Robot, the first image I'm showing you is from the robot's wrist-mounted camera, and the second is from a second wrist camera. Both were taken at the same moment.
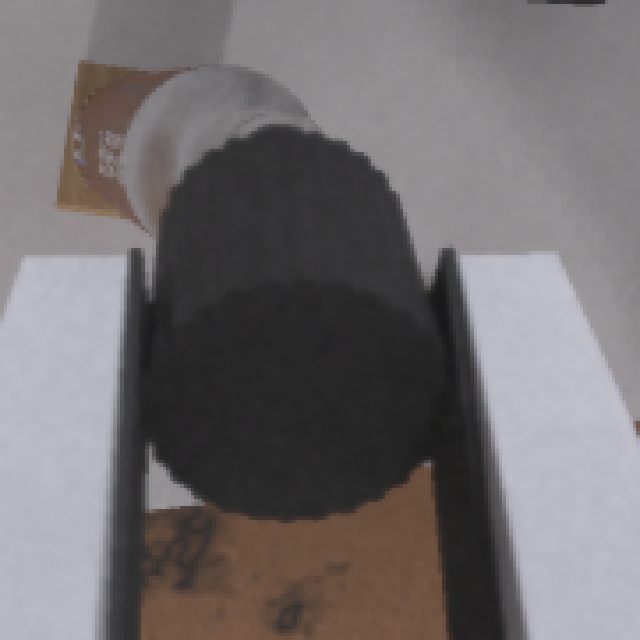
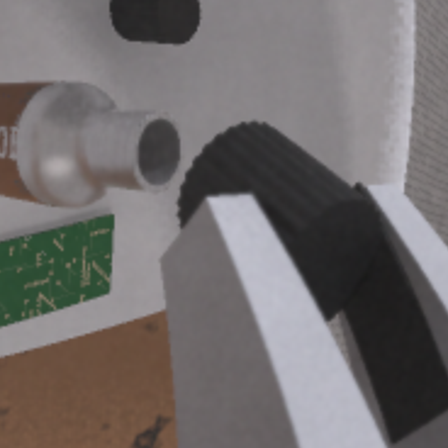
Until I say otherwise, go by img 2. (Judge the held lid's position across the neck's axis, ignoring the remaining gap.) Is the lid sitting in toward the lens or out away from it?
in

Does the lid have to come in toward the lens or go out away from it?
out

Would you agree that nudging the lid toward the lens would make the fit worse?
Yes

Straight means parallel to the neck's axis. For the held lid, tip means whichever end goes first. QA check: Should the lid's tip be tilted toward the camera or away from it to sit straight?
The tip should be tilted 11.4° toward the camera.

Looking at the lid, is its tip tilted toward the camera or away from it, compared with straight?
away

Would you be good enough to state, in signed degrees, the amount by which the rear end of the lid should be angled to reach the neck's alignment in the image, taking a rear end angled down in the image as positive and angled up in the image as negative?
-23.6°

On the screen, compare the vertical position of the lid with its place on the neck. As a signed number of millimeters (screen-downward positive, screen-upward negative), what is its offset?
+3.8 mm

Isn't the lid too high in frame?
No
